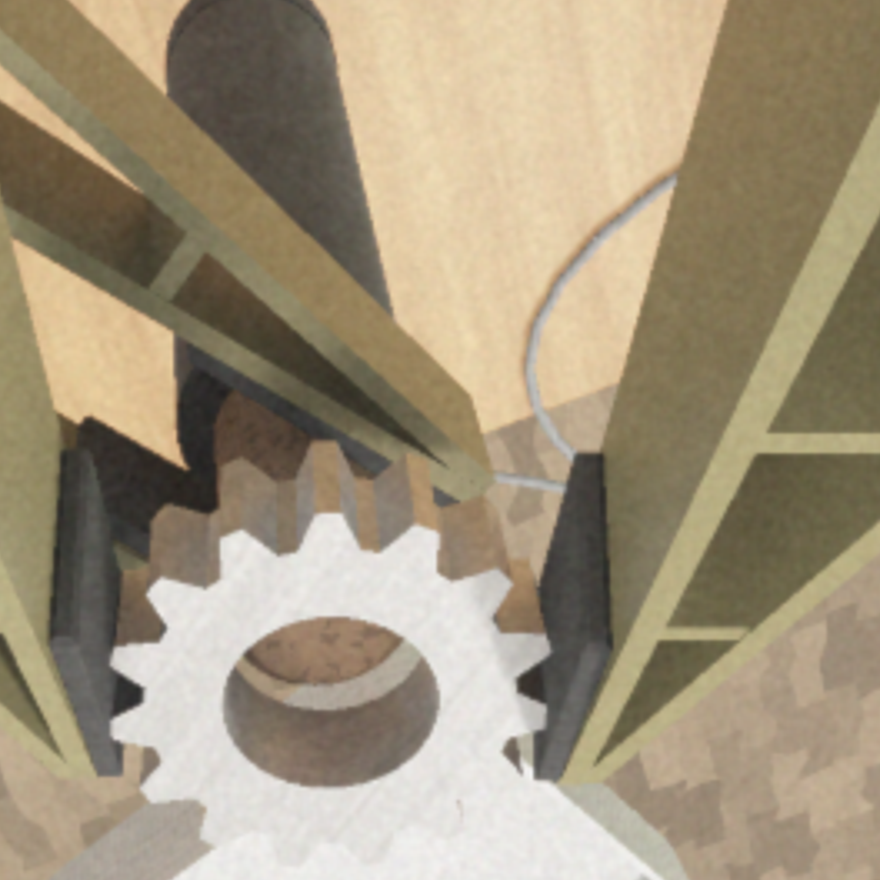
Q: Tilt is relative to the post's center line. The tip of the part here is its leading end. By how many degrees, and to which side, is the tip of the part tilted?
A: 3° to the right

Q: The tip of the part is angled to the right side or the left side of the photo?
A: It is angled to the right side.
